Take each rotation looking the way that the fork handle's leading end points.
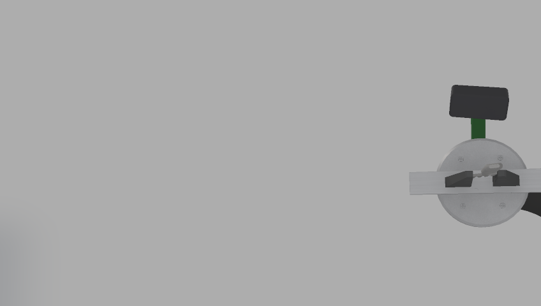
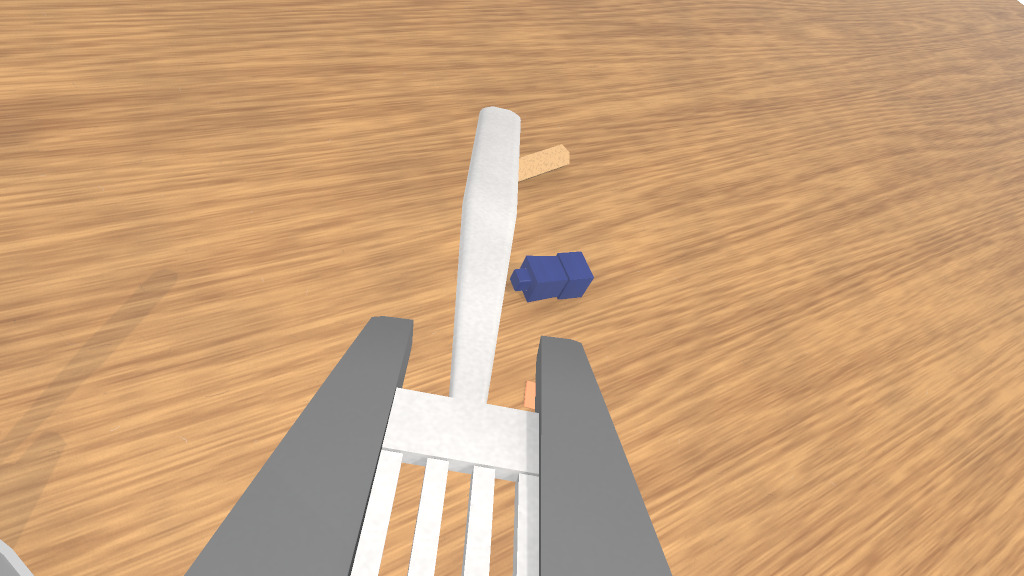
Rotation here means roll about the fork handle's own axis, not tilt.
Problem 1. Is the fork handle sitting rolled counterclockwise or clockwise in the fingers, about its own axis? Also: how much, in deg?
Clockwise, 5°

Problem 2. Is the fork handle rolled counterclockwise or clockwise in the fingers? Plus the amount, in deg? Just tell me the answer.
Clockwise, 5°
